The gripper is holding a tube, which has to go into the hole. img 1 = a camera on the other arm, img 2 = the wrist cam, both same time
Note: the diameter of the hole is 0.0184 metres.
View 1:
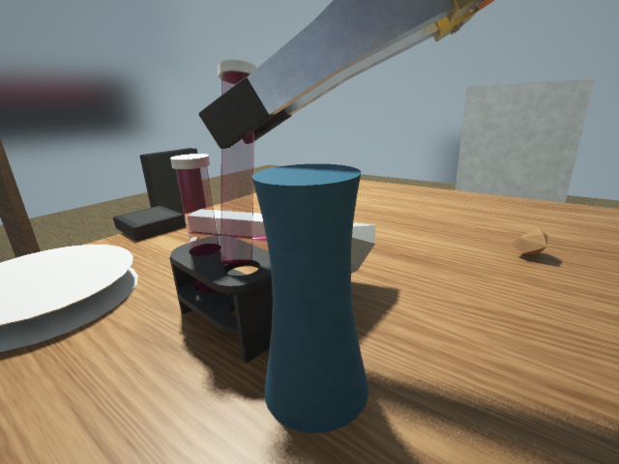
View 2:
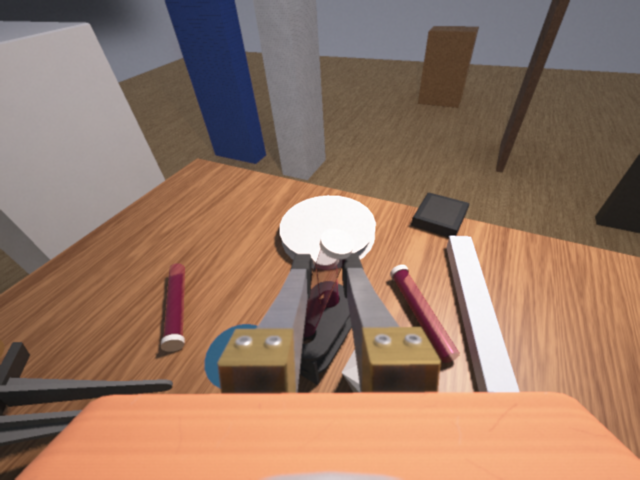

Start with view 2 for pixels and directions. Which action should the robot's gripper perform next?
Tilt the tube's tail end 16° left and 4° farther from the camera, pivoting on its leading end. Move the tube 1.2 mm left and 2.8 mm closer to the camera. Then push it straight in.
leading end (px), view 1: [236, 261]
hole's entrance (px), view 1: [242, 267]
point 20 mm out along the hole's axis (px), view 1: [237, 231]
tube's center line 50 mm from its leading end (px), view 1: [237, 164]
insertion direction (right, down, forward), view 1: [0.04, 0.93, 0.35]
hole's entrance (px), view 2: [304, 333]
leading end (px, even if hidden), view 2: [305, 327]
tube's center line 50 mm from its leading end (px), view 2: [319, 290]
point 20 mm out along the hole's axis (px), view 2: [302, 319]
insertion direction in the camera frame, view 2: [0.07, 0.72, 0.69]
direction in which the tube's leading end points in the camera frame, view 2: [-0.22, 0.70, 0.68]
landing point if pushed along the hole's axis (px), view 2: [305, 329]
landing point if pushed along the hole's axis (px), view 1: [237, 266]
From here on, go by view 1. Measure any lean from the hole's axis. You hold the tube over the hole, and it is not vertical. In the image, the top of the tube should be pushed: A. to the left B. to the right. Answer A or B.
A
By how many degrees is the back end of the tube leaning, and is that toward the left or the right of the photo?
8°, toward the right.
